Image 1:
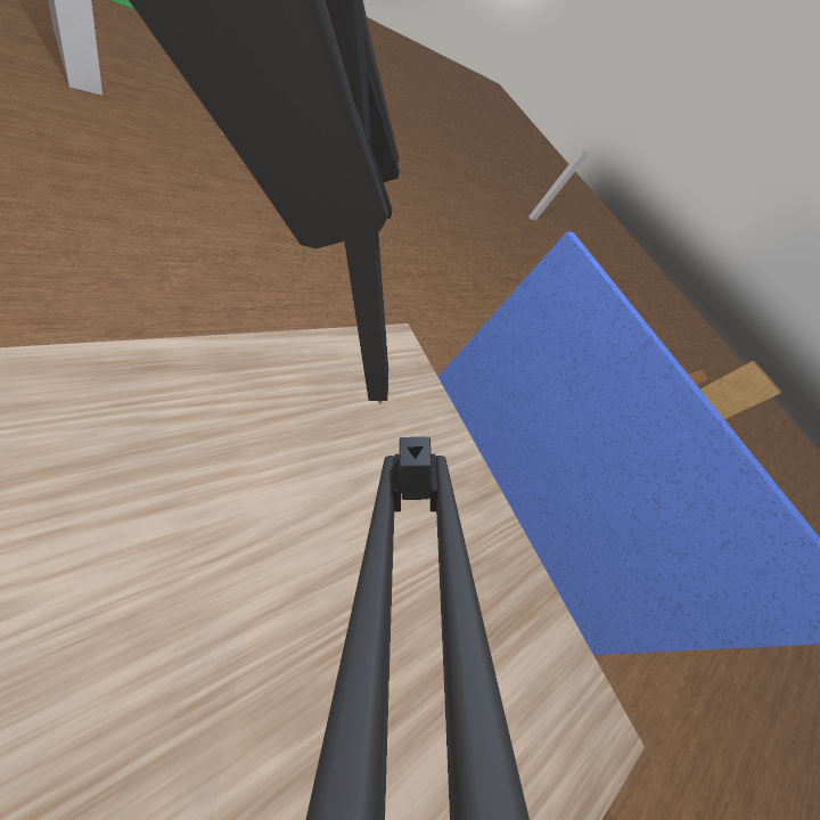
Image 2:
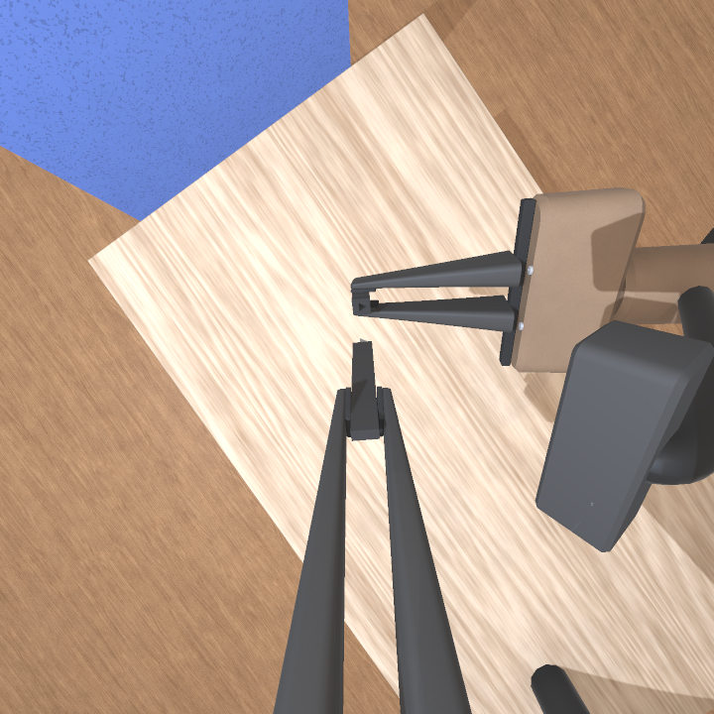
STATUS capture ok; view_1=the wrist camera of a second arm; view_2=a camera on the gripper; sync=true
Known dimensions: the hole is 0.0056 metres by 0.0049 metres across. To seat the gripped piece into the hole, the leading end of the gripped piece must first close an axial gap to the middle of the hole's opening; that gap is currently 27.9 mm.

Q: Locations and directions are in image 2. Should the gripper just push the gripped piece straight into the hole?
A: No. Shift the gripped piece 9.3 mm closer to the camera. Then guide it straight in.

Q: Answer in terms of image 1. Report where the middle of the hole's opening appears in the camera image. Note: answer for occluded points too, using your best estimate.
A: (415, 451)

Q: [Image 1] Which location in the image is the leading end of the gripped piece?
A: (380, 397)

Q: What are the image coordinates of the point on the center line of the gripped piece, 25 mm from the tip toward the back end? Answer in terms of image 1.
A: (372, 326)

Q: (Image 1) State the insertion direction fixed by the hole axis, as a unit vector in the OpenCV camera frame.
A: [0.01, 0.59, 0.81]

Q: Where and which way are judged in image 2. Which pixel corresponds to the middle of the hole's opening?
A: (361, 307)

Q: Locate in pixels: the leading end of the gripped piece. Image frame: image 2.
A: (362, 341)

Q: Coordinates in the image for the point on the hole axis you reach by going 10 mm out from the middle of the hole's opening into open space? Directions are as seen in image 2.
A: (361, 313)

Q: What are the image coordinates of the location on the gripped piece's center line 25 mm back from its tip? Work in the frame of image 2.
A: (363, 364)

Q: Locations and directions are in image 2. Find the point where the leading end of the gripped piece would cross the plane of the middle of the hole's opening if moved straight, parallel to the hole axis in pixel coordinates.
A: (362, 320)

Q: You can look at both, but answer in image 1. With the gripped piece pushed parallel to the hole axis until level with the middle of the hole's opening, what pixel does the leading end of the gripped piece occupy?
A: (386, 449)

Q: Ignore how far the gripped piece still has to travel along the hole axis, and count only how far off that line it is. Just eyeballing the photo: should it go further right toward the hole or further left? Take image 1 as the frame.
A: It should go further right.

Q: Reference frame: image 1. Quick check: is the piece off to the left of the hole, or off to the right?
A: It's off to the left.
